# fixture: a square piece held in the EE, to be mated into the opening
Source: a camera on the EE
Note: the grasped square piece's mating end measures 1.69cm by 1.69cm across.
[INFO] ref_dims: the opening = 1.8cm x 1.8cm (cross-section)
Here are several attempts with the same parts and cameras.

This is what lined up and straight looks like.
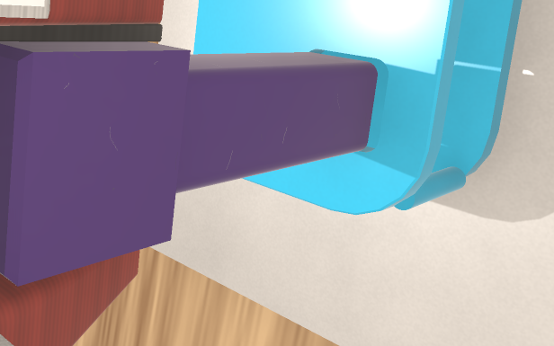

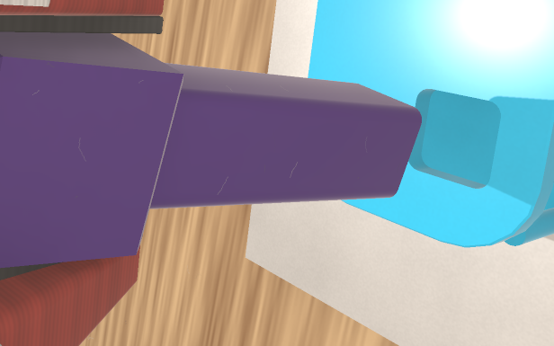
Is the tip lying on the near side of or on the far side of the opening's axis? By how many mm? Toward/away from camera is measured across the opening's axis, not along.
near side, 0.8 mm
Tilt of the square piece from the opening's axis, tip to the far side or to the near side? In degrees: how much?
0 degrees
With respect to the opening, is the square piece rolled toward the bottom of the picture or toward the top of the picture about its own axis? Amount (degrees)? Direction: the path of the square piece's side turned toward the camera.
down, 8 degrees
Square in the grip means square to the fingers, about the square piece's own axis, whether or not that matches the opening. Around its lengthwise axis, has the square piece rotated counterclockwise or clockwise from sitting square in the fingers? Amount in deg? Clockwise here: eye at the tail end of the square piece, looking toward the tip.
clockwise, 8 degrees

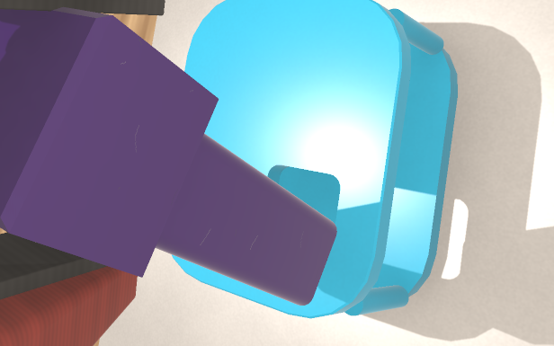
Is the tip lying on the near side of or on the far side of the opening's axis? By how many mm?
near side, 5.6 mm
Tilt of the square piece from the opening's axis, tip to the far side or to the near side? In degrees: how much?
far side, 6 degrees
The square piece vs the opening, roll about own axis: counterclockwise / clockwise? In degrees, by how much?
clockwise, 6 degrees
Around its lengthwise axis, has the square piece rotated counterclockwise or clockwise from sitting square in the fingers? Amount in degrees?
clockwise, 1 degree

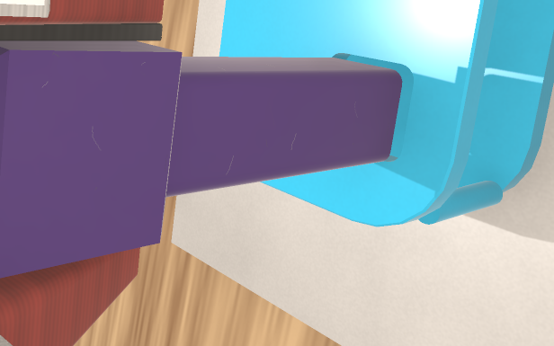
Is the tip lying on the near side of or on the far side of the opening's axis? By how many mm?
far side, 0.4 mm
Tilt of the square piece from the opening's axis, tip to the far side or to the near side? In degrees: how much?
0 degrees
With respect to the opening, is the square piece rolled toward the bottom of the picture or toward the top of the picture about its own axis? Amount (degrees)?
0 degrees
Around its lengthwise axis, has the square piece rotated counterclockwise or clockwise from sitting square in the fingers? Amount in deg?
clockwise, 1 degree

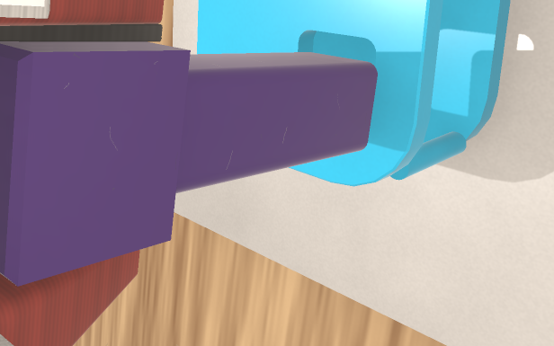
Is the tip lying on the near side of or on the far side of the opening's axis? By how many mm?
near side, 3.3 mm
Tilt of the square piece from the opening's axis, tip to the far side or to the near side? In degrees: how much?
far side, 5 degrees
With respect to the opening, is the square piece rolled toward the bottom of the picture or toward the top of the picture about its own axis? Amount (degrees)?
0 degrees
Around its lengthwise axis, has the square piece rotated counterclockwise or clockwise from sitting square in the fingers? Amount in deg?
0 degrees

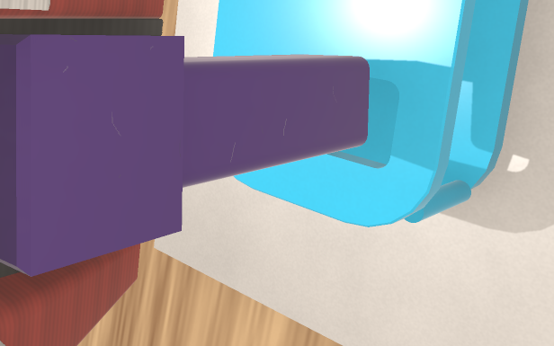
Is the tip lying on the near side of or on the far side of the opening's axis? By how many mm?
near side, 1.9 mm
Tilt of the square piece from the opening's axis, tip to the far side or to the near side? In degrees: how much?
far side, 1 degree
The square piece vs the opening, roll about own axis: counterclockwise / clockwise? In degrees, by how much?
counterclockwise, 7 degrees
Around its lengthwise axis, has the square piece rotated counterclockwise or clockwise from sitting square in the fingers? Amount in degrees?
counterclockwise, 7 degrees

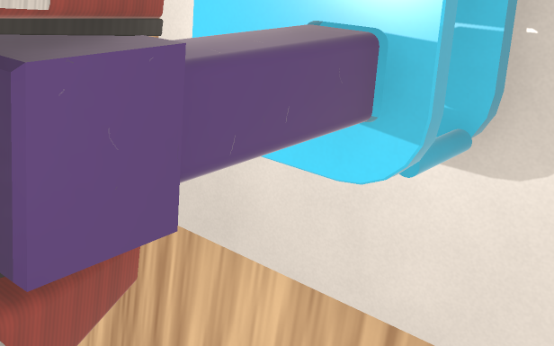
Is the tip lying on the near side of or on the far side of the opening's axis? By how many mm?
near side, 0.2 mm
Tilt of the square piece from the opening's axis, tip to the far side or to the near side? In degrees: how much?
0 degrees
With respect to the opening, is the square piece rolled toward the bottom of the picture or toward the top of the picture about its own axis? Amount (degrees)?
0 degrees
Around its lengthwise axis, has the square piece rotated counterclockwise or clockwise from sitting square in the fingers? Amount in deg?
0 degrees

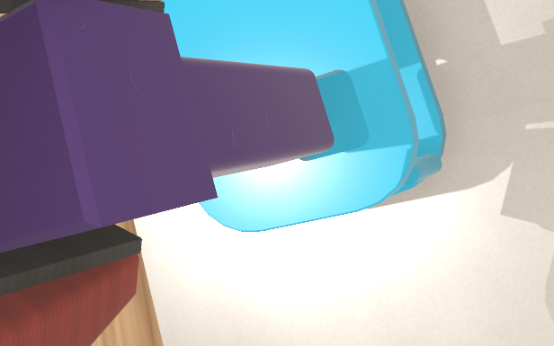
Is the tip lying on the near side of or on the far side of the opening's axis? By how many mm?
0.0 mm
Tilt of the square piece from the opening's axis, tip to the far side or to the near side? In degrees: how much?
0 degrees
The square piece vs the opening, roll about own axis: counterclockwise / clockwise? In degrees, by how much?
0 degrees
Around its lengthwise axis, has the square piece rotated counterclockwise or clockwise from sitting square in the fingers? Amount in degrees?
counterclockwise, 28 degrees
